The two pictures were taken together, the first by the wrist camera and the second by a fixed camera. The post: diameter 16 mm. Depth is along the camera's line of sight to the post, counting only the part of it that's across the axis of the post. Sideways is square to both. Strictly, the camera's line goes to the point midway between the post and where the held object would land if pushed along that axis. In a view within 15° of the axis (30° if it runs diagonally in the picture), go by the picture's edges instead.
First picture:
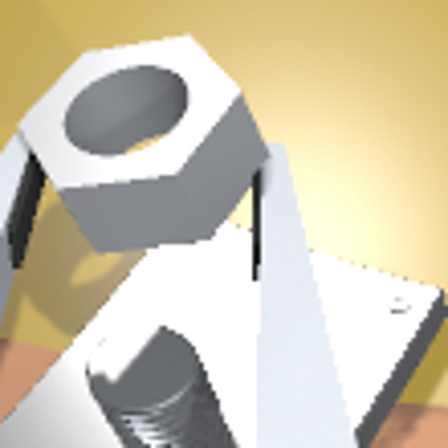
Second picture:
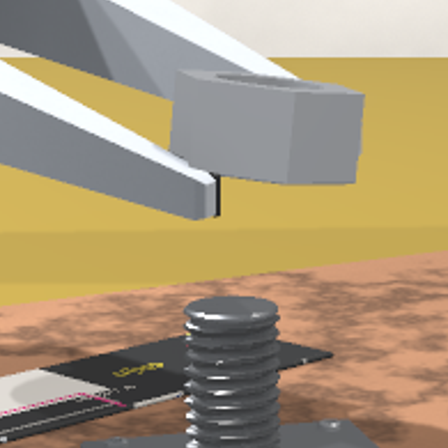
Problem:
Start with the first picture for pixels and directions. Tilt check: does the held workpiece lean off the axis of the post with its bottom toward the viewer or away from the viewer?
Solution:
Toward

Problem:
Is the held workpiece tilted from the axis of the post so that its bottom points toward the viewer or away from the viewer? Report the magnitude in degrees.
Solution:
Toward, 5 deg

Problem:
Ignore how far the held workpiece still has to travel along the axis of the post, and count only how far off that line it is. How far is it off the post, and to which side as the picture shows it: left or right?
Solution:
12.7 mm to the right

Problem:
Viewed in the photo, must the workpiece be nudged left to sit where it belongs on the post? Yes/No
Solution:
Yes

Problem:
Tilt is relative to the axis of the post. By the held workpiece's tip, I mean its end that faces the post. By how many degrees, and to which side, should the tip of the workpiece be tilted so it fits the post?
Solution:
5° to the left

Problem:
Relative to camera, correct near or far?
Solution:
Near

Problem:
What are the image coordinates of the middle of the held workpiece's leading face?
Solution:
[162, 177]

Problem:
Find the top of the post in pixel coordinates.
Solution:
[141, 365]

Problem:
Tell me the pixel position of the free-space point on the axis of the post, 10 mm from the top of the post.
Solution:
[122, 328]

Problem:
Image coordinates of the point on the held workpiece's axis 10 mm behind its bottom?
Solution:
[136, 128]

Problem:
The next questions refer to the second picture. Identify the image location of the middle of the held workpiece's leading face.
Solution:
[260, 171]

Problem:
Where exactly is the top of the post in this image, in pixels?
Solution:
[231, 305]

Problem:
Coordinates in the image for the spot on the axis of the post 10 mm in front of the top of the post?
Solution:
[230, 245]

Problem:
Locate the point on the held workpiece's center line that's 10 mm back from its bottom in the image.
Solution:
[267, 105]

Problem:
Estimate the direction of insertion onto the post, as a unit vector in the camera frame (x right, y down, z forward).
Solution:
[-0.01, 0.96, 0.28]

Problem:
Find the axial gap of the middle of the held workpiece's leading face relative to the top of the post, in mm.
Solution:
24.6 mm

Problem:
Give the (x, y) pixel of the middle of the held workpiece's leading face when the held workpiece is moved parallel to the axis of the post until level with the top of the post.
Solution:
[263, 328]

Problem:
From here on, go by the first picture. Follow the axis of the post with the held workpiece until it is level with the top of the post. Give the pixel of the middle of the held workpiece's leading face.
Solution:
[201, 278]
